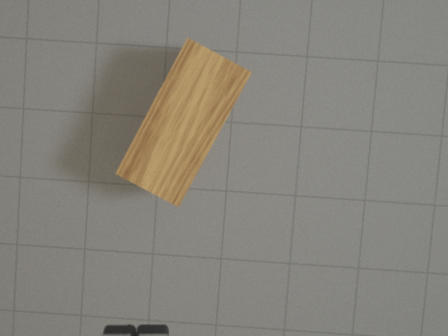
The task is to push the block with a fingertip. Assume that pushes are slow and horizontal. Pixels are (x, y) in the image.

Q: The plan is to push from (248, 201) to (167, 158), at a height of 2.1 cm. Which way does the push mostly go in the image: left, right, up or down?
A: left

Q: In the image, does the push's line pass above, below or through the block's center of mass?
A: Below it

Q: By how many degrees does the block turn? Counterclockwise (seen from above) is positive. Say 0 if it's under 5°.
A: -40
